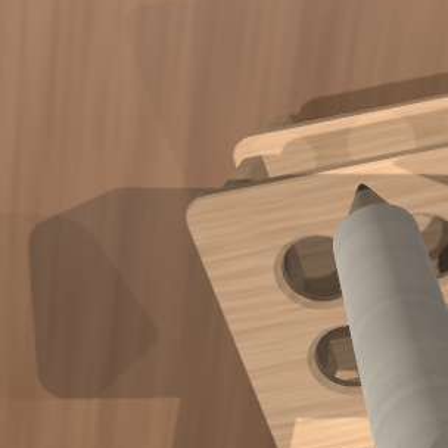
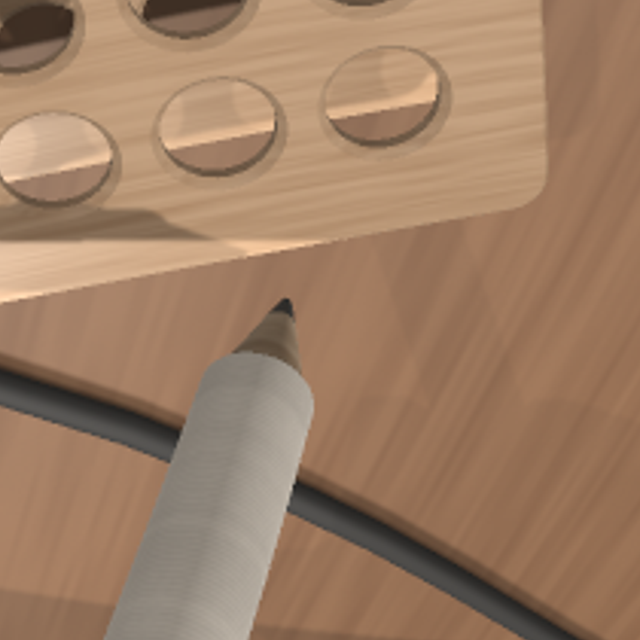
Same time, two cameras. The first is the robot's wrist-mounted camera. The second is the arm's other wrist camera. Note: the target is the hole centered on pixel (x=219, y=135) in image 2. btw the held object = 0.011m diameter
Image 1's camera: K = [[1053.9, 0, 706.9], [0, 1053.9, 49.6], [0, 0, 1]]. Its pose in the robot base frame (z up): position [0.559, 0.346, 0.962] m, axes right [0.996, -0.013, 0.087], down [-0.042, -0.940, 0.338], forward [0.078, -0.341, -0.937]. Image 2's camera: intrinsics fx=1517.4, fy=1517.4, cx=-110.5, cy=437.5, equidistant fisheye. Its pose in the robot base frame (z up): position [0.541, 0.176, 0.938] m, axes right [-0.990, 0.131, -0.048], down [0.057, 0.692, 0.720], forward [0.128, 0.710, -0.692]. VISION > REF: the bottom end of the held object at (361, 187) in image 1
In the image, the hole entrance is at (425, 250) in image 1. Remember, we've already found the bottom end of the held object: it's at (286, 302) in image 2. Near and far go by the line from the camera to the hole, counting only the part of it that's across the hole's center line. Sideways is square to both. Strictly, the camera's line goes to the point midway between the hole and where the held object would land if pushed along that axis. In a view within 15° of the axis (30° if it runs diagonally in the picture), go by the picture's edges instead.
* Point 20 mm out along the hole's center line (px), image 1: (401, 325)
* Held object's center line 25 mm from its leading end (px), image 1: (388, 281)
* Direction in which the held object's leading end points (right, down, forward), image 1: [-0.41, -0.36, 0.84]
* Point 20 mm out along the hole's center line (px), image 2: (246, 264)
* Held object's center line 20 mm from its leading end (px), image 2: (245, 433)
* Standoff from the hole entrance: 7.8 mm
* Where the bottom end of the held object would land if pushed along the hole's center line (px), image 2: (275, 253)
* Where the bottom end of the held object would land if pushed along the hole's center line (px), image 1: (373, 163)
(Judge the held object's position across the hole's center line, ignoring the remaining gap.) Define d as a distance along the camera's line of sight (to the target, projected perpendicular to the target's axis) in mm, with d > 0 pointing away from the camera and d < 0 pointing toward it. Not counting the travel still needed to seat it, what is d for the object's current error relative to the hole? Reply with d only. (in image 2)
16.3
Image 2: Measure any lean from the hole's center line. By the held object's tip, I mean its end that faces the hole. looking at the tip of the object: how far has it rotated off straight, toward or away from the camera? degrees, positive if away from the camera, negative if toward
+7°
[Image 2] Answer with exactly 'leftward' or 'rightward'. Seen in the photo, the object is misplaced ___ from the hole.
rightward
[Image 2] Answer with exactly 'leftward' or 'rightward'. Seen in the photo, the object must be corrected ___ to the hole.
leftward
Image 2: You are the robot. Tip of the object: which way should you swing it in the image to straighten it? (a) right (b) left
b
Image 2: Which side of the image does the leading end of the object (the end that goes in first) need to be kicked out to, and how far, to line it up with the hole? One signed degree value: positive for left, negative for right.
18°
